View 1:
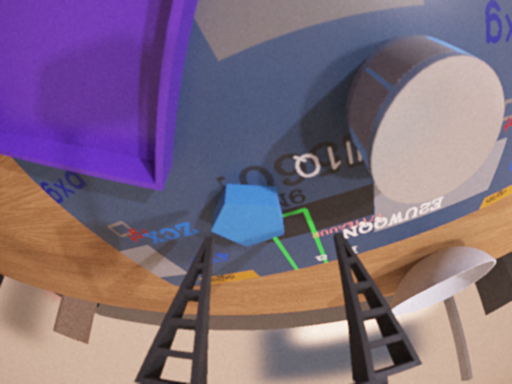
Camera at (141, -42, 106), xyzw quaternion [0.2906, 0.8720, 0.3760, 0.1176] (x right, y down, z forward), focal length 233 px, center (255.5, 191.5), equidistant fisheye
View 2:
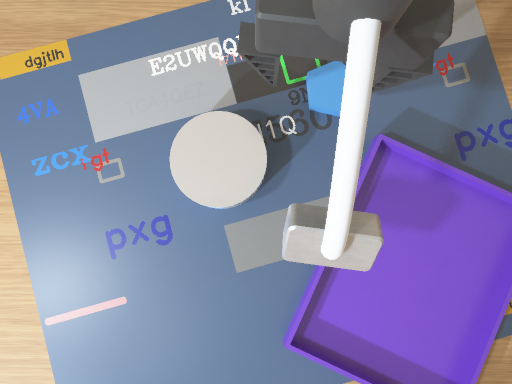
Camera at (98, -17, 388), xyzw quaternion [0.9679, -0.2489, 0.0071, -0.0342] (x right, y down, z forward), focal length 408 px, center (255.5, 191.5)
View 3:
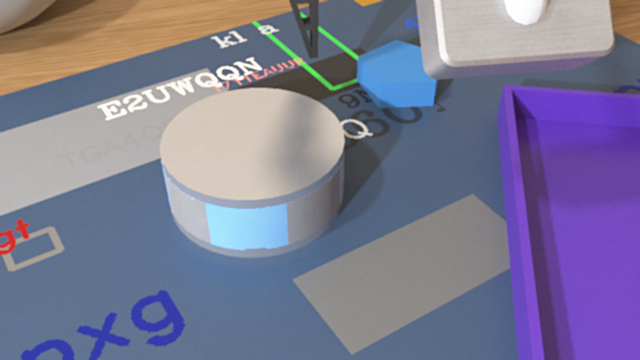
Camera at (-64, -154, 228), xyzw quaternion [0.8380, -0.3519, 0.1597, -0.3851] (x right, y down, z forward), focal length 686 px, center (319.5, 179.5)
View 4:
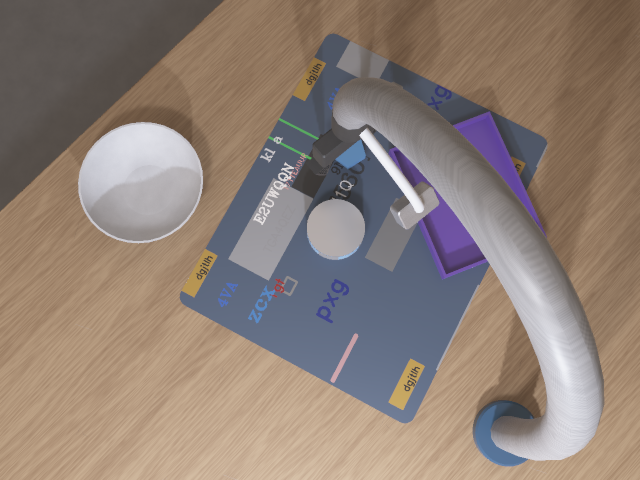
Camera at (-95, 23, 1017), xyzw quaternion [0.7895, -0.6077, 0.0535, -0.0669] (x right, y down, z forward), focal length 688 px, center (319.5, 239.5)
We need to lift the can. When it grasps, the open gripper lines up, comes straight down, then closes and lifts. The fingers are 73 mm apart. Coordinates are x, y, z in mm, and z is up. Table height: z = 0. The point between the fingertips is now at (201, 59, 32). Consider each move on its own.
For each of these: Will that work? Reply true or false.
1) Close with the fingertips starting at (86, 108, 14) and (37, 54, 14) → false
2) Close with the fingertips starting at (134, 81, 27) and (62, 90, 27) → false
